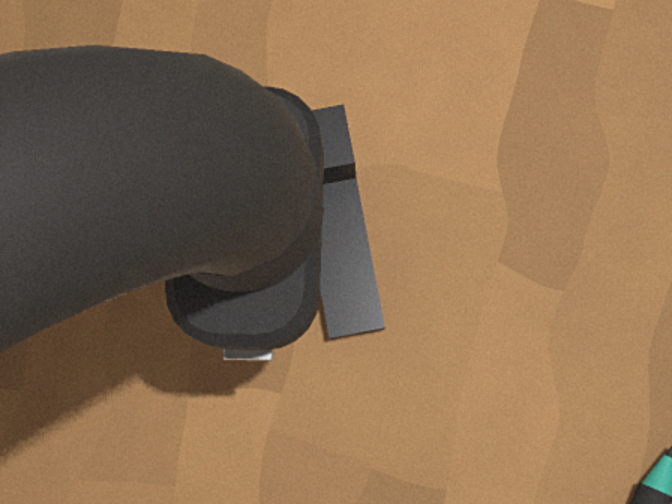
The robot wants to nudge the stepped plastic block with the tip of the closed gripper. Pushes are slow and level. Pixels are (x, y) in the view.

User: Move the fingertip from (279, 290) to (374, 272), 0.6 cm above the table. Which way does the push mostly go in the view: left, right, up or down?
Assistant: right

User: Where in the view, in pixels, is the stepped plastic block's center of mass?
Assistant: (331, 198)

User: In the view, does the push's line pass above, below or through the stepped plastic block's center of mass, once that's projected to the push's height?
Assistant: Below it

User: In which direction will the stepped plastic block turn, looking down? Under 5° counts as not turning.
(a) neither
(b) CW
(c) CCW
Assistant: c
